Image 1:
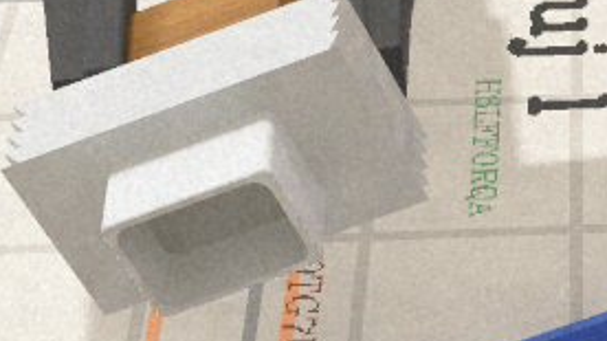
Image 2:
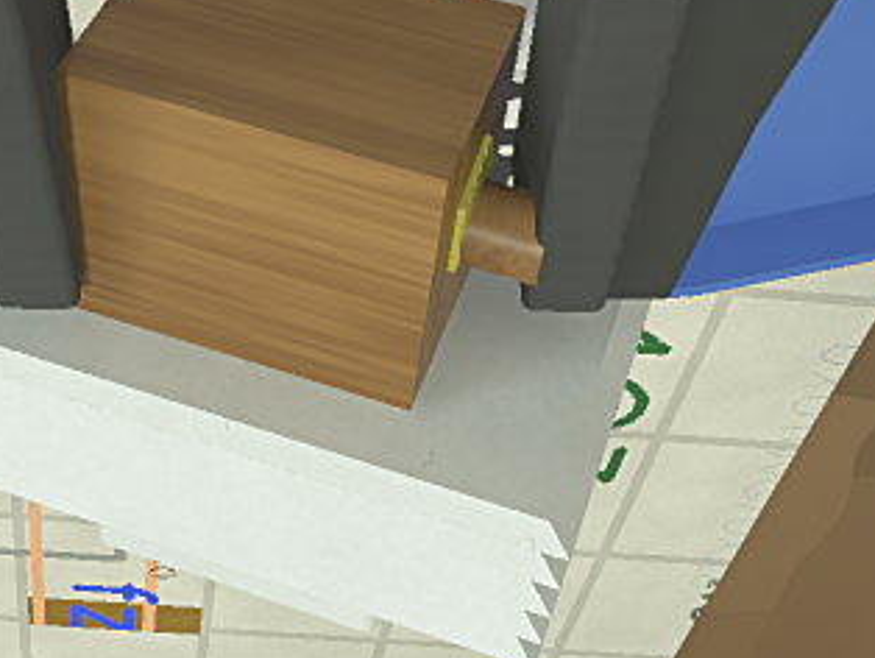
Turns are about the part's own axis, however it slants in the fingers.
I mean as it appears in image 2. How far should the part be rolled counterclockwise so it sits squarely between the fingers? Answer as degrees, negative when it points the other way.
20

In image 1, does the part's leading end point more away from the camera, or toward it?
Toward
